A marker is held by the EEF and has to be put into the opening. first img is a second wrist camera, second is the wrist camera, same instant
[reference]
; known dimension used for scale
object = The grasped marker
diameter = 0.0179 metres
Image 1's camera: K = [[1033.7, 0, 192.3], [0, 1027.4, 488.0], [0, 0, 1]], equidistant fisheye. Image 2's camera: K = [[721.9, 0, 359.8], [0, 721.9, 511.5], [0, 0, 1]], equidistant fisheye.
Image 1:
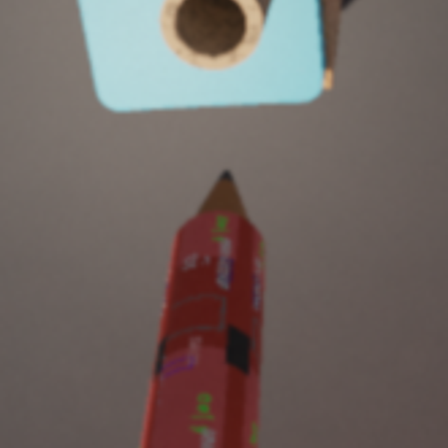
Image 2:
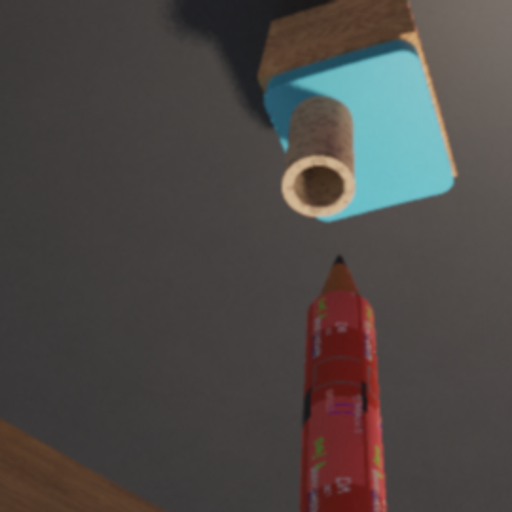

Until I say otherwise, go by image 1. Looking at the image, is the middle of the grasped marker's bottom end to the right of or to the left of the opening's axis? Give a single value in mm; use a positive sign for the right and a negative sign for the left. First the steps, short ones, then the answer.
Leading end at [226, 172], opening at [210, 23]
Gap along the axis ≈ 66.2 mm
Pushed straight in, it lands at [259, 62]
Its miss has a component of 59.8 px to the right
Scale that way ≈ 3.71 px/mm
Offset = 59.8 / 3.71 = 16.1 mm
Answer: 16.1
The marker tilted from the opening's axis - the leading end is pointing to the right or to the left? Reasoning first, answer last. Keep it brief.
Leading end at [226, 172]
50 mm back along its center line: [213, 308]
If it were straight, that would be at [188, 301]
The difference has a component of 25.4 px to the right
At about 5.56 px/mm, that's 25.4 / 5.56 = 4.6 mm
Its rear end leans asin(4.6 / 50) = 5° that way, so its leading end points to the left
Answer: Left
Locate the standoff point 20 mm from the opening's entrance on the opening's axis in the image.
[198, 49]
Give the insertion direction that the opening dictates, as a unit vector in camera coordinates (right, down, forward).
[0.16, -0.71, 0.69]
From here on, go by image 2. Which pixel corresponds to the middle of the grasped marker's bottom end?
[339, 257]
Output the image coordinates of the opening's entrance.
[318, 187]
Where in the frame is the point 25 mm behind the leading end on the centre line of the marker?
[339, 304]
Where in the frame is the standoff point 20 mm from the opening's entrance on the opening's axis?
[317, 215]
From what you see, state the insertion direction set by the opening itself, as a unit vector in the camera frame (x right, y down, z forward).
[-0.02, -0.84, 0.54]
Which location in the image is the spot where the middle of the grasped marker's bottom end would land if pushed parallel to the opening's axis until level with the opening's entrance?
[339, 153]
